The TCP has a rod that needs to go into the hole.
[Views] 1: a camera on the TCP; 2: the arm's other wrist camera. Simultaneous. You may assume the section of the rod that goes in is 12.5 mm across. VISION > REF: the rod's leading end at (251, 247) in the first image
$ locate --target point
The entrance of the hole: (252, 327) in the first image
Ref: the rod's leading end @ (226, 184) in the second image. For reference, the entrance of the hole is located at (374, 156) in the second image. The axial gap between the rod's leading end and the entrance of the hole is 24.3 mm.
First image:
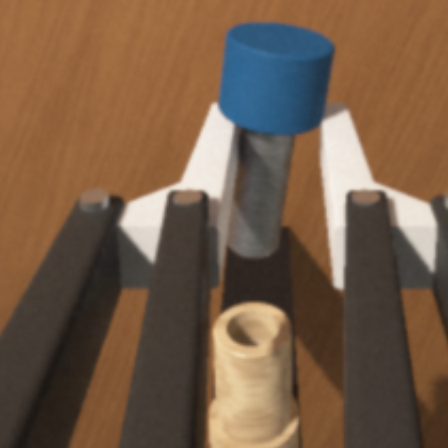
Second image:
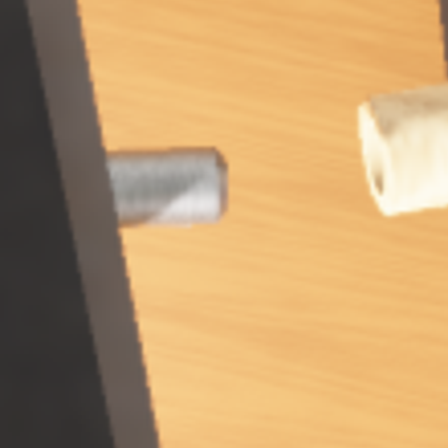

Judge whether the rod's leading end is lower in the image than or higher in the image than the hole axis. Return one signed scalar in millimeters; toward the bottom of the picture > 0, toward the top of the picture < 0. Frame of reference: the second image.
+0.5
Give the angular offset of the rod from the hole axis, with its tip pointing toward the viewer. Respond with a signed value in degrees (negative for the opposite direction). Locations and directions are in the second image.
-2
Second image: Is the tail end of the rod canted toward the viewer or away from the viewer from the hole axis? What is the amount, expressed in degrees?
2° toward
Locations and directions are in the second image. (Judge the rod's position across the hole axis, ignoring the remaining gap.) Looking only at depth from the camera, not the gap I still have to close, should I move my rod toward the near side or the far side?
Toward the far side.
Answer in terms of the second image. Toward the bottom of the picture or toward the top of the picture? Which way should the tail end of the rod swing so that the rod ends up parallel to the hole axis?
down
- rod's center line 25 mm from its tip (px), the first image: (265, 151)
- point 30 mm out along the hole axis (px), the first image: (250, 220)
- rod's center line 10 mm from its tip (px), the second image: (163, 186)
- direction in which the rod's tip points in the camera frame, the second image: [1.00, -0.04, -0.01]
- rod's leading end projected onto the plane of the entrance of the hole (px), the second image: (378, 158)
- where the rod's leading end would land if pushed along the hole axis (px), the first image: (252, 334)
